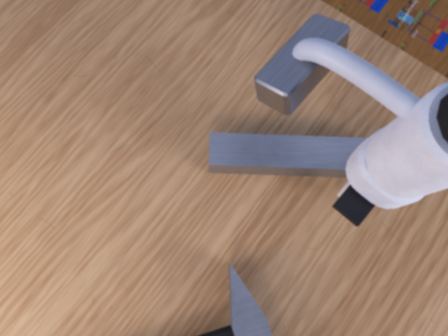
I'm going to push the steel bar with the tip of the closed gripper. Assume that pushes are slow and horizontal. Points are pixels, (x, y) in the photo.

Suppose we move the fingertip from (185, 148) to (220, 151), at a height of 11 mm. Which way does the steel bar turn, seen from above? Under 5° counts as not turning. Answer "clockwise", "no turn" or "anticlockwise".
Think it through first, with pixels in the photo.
In the photo, it goes mostly right.
The center of mass is at (295, 156).
The push's line passes through the center of mass.
Pushing right, through the center of mass, slides it with almost no turn.
Answer: no turn
